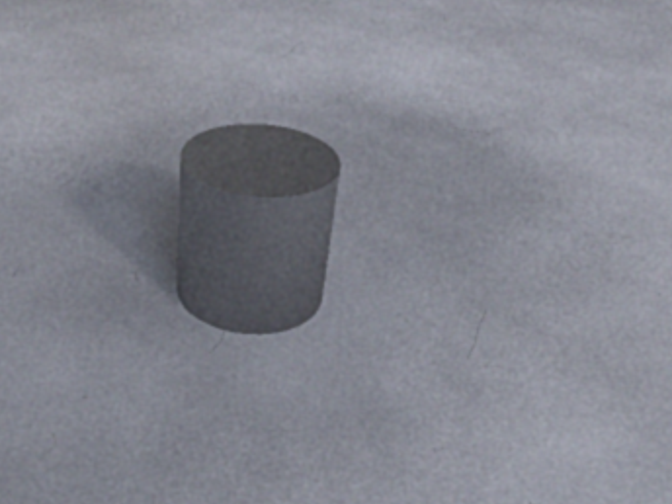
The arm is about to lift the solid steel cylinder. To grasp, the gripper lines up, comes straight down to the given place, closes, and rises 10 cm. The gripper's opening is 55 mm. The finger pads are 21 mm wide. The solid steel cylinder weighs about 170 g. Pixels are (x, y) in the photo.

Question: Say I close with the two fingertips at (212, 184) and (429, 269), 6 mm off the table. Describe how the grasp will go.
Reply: It slips out as the fingers close.
